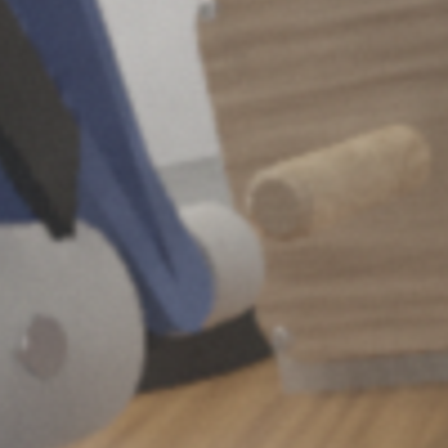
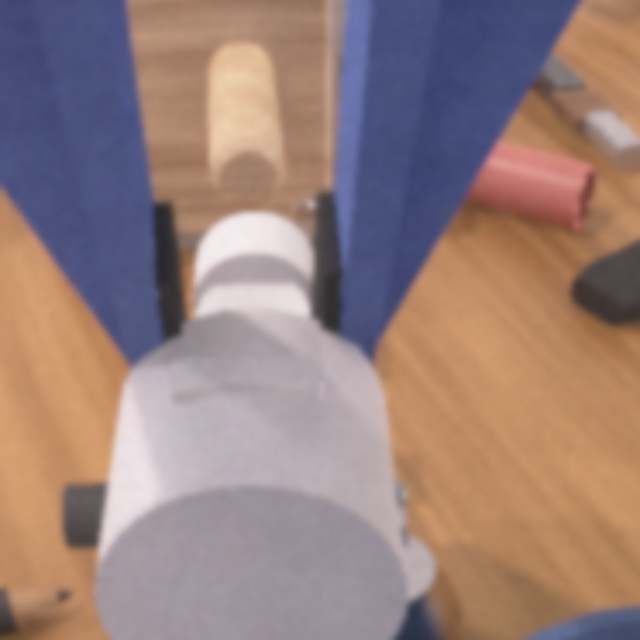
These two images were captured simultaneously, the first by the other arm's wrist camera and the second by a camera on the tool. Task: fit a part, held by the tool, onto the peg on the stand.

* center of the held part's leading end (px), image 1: [216, 260]
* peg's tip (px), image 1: [275, 206]
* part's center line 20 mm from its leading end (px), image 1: [130, 290]
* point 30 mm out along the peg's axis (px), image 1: [166, 248]
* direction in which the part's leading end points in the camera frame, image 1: [0.37, -0.19, 0.91]
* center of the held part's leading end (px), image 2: [255, 263]
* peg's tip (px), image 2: [247, 177]
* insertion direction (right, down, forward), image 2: [-0.11, -0.65, 0.76]
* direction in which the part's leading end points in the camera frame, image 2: [-0.06, -0.63, 0.78]
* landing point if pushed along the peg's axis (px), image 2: [250, 200]
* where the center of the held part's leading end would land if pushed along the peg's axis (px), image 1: [283, 232]

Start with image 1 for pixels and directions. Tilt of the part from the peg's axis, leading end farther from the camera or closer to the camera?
closer
